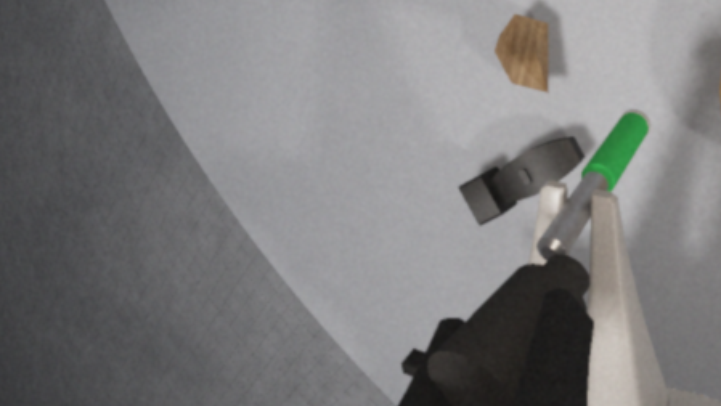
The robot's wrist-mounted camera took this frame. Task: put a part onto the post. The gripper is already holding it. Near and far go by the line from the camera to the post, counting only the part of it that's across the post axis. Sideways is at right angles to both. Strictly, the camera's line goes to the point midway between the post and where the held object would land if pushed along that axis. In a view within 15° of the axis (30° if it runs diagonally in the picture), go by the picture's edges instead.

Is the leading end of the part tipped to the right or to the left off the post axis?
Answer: Right

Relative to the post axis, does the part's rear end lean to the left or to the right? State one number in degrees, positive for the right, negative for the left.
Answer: -6

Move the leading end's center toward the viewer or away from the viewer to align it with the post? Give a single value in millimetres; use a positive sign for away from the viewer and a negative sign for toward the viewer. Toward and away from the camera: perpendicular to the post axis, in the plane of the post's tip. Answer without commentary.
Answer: -0.4

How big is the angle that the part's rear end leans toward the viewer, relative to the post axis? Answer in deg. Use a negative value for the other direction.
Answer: -4

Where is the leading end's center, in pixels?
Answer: [568, 273]

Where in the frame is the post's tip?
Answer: [548, 254]

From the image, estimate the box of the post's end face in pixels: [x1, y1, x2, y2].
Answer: [540, 246, 557, 261]

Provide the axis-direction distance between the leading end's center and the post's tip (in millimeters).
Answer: 1.7

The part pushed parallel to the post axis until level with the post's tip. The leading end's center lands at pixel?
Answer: [571, 269]

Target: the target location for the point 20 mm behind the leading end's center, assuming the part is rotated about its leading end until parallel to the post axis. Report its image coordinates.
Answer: [536, 327]
